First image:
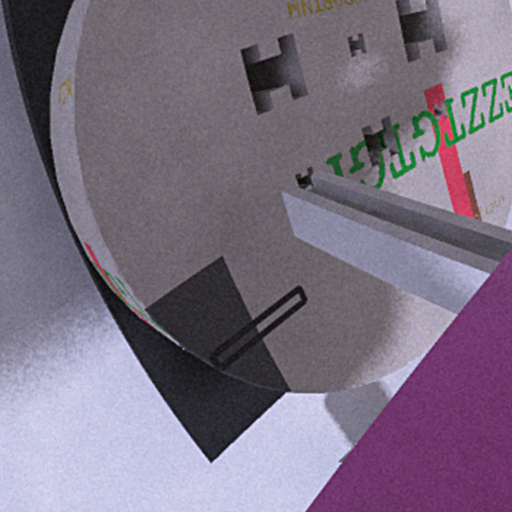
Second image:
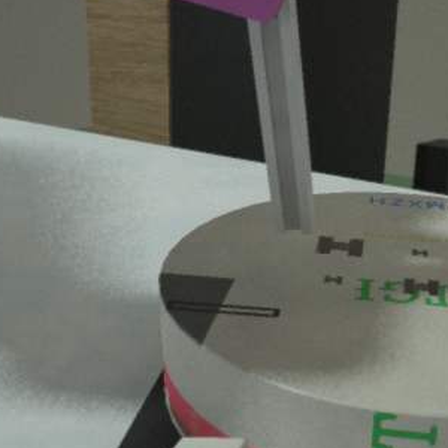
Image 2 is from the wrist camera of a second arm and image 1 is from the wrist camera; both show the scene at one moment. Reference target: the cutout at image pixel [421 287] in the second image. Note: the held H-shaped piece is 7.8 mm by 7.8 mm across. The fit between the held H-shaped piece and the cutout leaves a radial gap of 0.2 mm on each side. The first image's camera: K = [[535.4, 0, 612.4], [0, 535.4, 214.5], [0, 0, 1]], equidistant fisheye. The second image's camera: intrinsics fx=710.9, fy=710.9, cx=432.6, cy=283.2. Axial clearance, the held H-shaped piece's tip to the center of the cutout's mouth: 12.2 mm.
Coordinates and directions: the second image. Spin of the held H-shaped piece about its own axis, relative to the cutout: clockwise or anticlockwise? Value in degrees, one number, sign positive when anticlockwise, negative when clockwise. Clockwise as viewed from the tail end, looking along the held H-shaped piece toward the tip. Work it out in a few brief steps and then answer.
Across its tip, its midline runs from (277, 225) to (313, 225)
Matched to the cutout, that would run from (277, 225) to (313, 225)
So it's rolled about 0°
Final answer: 0

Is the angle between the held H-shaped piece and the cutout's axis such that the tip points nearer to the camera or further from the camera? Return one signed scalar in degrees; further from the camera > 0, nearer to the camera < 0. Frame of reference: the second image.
8

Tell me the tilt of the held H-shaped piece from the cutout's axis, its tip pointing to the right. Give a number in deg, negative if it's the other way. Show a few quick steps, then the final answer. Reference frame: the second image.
Tip at (295, 225)
30 mm back along its center line: (280, 91)
If it were straight, that would be at (299, 87)
The difference has a component of 16.2 px to the left
At about 5.09 px/mm, that's 16.2 / 5.09 = 3.2 mm
Its tail end leans asin(3.2 / 30) = 6° that way, so its tip points to the right
Final answer: 6
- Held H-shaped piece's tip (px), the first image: (307, 202)
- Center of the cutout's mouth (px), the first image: (380, 141)
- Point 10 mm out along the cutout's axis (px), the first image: (414, 139)
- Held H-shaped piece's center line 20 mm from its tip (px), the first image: (387, 235)
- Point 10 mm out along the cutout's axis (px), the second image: (426, 246)
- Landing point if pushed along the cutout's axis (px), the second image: (294, 275)
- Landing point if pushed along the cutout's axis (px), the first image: (269, 200)

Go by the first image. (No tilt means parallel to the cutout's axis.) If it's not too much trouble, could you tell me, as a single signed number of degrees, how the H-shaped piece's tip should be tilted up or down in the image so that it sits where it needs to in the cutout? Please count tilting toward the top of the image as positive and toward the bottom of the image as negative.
-10°

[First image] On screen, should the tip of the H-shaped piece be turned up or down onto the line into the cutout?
down
